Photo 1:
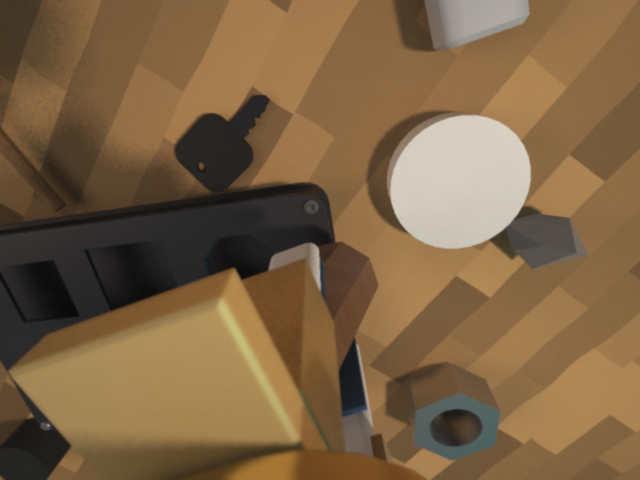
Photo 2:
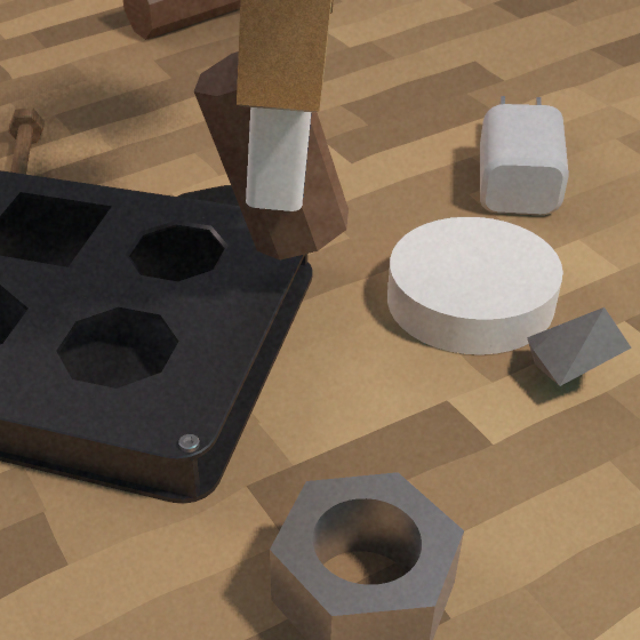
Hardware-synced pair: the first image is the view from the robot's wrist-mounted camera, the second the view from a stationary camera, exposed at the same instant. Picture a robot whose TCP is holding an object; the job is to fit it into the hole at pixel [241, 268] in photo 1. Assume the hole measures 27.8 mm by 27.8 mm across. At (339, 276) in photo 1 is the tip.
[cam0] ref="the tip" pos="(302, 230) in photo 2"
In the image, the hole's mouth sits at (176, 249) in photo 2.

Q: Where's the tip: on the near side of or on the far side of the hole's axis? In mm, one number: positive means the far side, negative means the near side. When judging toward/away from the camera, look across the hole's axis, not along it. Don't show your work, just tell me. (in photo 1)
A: -17.2
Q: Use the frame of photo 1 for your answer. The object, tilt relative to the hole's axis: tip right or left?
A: Right
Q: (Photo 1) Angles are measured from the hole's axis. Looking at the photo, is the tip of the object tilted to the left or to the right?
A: To the right.
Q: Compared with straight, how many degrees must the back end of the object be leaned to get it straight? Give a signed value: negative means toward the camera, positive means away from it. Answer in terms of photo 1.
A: -8.2°
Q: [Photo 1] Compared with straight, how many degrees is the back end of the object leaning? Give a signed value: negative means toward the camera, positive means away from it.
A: +8.2°
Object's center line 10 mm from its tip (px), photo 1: (330, 291)
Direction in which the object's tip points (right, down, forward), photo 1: [0.37, -0.41, 0.84]
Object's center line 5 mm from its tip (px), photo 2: (297, 215)
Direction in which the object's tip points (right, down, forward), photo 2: [0.36, 0.73, 0.58]
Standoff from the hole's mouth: 15.1 mm
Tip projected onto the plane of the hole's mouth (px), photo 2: (302, 272)
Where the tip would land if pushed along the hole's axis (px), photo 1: (340, 258)
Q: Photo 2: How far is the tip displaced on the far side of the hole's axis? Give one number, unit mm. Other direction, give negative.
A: -14.8
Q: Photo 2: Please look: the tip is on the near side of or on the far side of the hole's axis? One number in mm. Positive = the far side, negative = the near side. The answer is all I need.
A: -14.8
